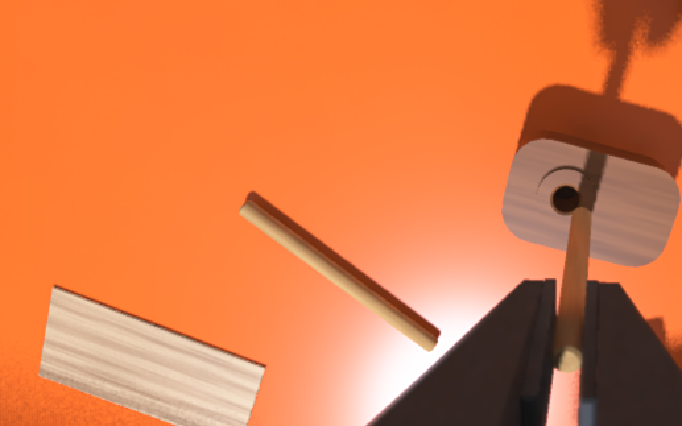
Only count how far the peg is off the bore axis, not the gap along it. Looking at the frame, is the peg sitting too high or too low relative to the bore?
Too low
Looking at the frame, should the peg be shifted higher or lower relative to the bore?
Higher
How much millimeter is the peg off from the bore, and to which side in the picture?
4.1 mm to the right
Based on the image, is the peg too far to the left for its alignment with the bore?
No
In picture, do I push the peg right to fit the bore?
No
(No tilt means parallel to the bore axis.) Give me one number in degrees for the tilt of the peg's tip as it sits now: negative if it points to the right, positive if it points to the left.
-4°
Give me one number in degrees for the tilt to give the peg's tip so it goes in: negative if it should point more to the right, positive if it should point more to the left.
+4°
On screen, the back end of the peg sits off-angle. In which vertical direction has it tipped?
Down
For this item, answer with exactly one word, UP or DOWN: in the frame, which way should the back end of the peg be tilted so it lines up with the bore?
UP
